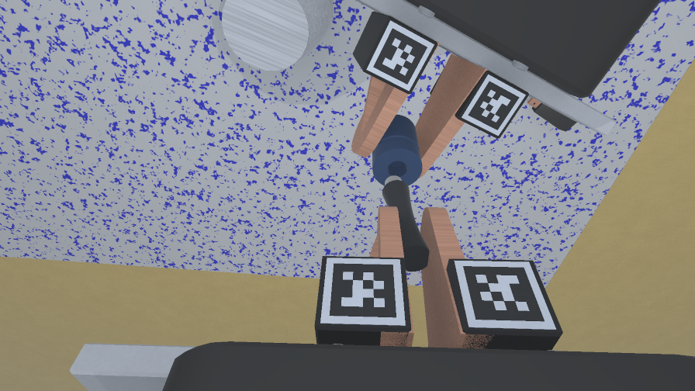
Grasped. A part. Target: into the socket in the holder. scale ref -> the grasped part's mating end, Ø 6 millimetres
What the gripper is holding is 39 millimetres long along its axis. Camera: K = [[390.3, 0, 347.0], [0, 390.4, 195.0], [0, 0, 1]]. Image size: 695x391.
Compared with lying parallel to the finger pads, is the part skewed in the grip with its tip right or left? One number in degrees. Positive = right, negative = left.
-5
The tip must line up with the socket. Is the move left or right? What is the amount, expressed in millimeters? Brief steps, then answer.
Tip at (393, 182), socket at (397, 169)
Gap along the axis ≈ 3.3 mm
Pushed straight in, it lands at (392, 176)
Its miss has a component of 5.3 px left
Scale that way ≈ 2.91 px/mm
Offset = 5.3 / 2.91 = 1.8 mm
Final answer: 1.8 mm right
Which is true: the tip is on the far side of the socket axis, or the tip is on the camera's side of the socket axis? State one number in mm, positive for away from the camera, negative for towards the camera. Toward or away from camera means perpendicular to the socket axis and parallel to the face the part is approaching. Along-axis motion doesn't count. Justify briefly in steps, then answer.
Tip at (393, 182), socket at (397, 169)
Gap along the axis ≈ 3.3 mm
Pushed straight in, it lands at (392, 176)
Its miss has a component of 7.1 px away from the camera
Scale that way ≈ 2.3 px/mm
Offset = 7.1 / 2.3 = 3.1 mm
Final answer: 3.1
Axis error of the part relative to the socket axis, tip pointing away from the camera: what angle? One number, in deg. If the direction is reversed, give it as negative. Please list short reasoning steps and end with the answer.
If it were straight, the part would be seen about 39° from end-on
It's seen about 32° from end-on
Its rear end leans 39 - 32 = 7° towards the camera, so its tip points away from the camera
Final answer: 7
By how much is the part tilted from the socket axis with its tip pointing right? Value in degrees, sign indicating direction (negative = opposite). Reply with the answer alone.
-6
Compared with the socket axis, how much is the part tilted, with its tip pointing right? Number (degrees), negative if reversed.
-6
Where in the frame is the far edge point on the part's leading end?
(394, 190)
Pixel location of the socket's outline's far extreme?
(398, 177)
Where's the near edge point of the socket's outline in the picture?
(396, 161)
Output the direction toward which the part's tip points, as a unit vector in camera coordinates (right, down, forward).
[-0.04, -0.54, 0.84]
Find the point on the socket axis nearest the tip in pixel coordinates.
(397, 175)
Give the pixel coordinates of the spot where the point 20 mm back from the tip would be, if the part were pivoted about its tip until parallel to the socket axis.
(396, 223)
